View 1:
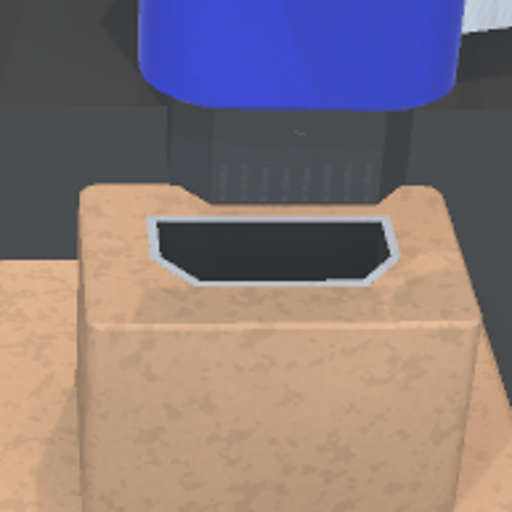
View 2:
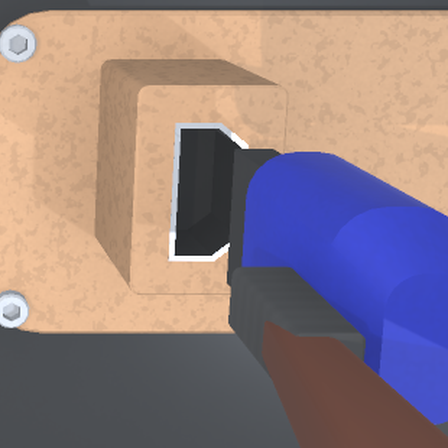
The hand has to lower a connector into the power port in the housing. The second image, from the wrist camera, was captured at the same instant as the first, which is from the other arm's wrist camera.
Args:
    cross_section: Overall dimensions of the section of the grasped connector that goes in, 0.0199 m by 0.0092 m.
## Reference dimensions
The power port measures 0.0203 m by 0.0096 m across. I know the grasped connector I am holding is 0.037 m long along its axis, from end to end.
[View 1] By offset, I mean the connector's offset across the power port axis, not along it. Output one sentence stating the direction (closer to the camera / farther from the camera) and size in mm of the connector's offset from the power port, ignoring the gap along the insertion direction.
The connector is 3.7 mm closer to the camera.
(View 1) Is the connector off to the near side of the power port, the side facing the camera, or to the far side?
near
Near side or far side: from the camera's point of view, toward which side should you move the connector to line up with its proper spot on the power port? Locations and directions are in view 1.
Far side
